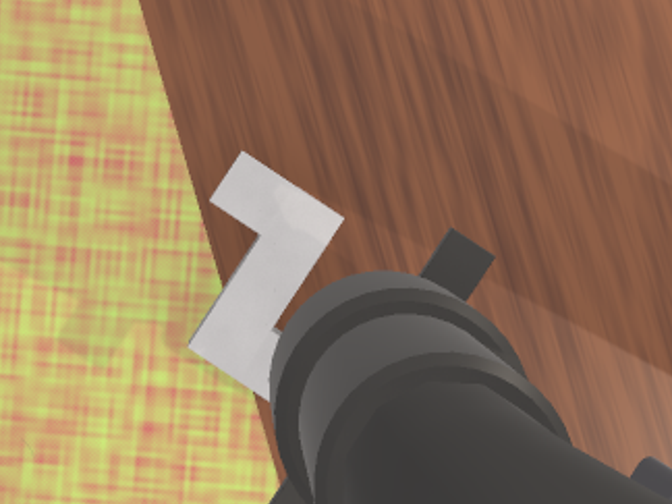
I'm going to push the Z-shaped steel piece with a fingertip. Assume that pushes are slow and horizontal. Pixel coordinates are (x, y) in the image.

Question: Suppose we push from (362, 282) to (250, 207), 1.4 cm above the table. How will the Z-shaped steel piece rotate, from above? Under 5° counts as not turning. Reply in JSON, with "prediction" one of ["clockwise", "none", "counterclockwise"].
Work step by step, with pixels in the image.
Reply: In the image, it goes mostly left.
The center of mass is at (265, 280).
The push's line passes above the center of mass.
Pushing left, above the center of mass, turns it counterclockwise.
Answer: {"prediction": "counterclockwise"}
